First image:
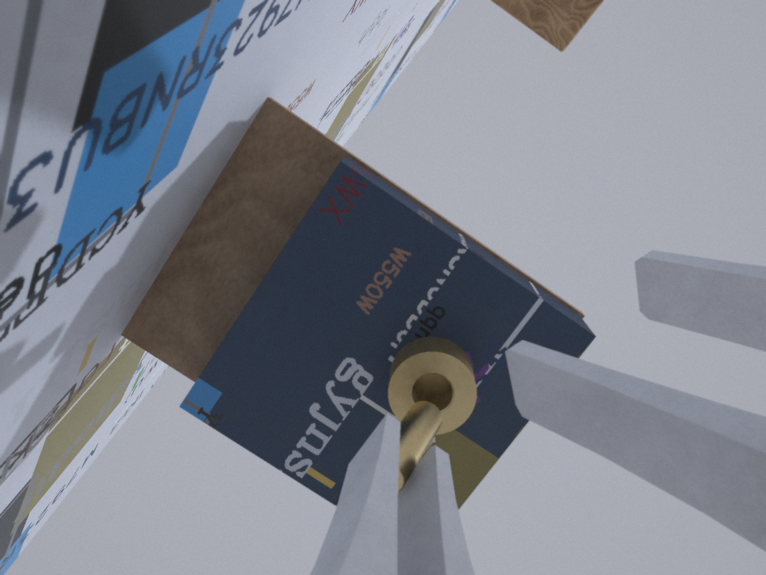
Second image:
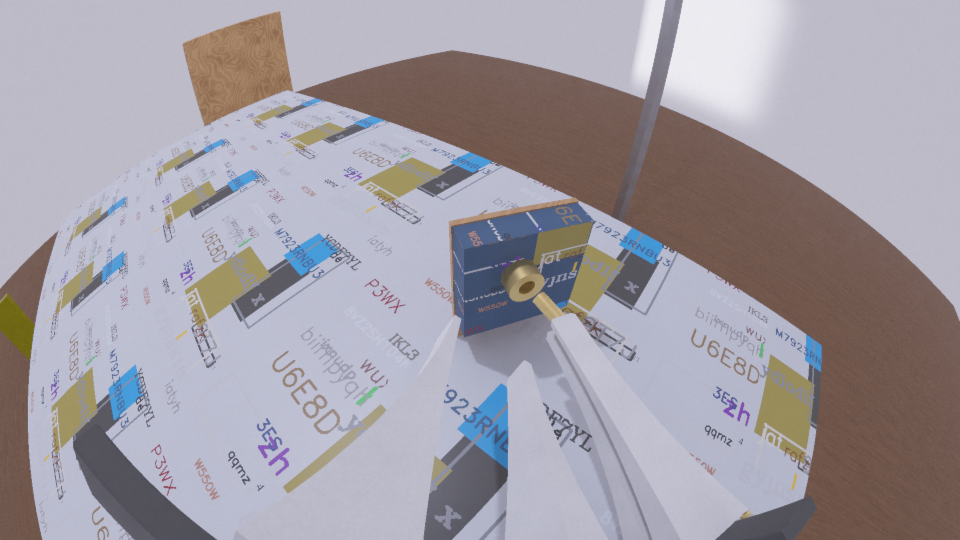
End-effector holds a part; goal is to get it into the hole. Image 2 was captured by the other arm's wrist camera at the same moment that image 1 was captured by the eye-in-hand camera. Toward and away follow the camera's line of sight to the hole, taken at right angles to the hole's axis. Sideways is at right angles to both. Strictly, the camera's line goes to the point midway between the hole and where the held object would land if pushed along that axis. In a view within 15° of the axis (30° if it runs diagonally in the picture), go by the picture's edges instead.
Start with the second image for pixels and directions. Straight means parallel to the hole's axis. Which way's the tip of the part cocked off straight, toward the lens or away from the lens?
Toward

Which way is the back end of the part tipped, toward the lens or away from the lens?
Away from the lens

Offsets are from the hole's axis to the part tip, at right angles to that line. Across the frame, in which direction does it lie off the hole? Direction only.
right

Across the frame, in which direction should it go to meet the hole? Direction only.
left

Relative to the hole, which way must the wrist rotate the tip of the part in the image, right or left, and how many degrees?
Right, 10 degrees

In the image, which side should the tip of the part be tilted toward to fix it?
Right
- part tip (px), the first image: [426, 416]
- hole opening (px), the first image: [432, 393]
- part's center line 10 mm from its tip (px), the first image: [410, 439]
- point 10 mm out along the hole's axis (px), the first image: [433, 410]
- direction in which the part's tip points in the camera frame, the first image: [0.38, -0.34, 0.86]
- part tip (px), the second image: [538, 296]
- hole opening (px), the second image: [527, 288]
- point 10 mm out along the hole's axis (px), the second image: [535, 301]
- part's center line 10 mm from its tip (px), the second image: [550, 310]
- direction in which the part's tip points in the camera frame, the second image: [-0.60, -0.70, 0.37]
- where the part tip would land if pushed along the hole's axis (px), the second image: [532, 286]
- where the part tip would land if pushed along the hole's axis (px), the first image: [425, 403]
